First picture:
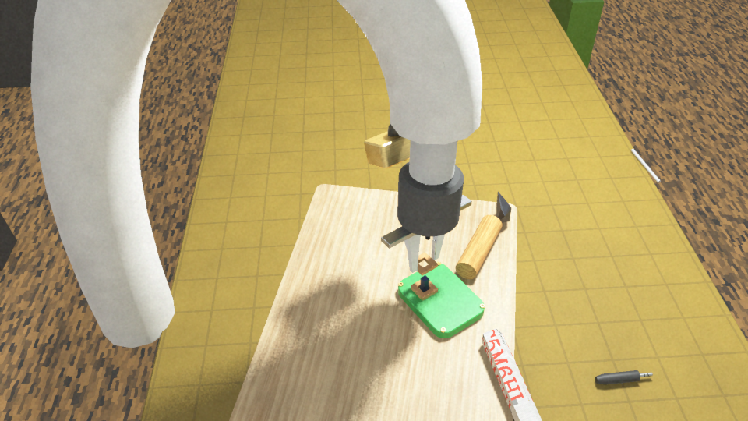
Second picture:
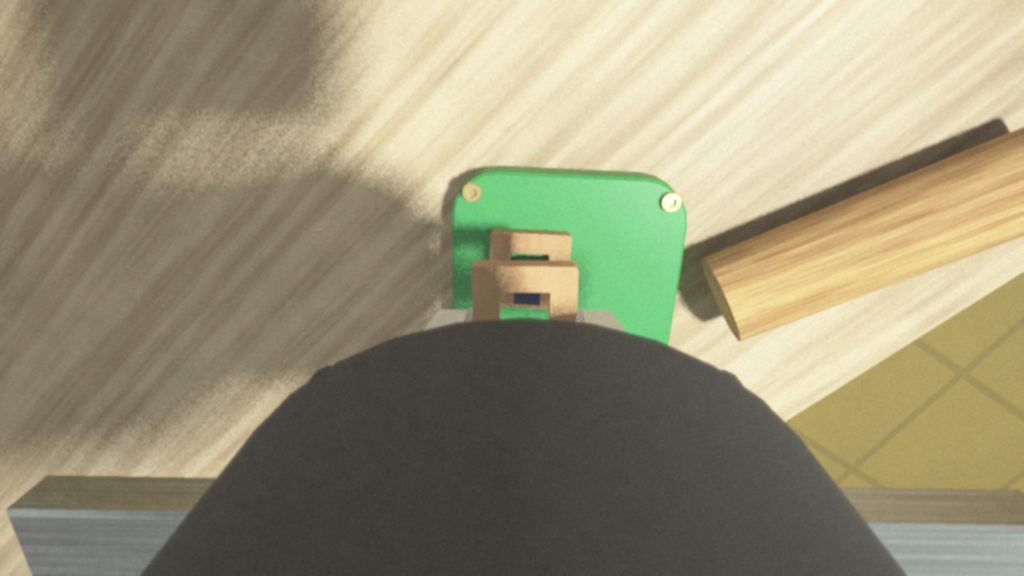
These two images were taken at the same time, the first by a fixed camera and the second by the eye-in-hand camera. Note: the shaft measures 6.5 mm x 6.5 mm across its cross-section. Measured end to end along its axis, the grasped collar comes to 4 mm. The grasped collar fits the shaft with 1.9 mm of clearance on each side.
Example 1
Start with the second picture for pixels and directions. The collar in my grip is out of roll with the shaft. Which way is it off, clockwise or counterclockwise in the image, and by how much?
Counterclockwise, by 2°.
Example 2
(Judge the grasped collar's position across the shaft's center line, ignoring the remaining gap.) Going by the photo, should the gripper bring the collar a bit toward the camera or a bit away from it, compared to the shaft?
A bit away from the camera, 3 mm.
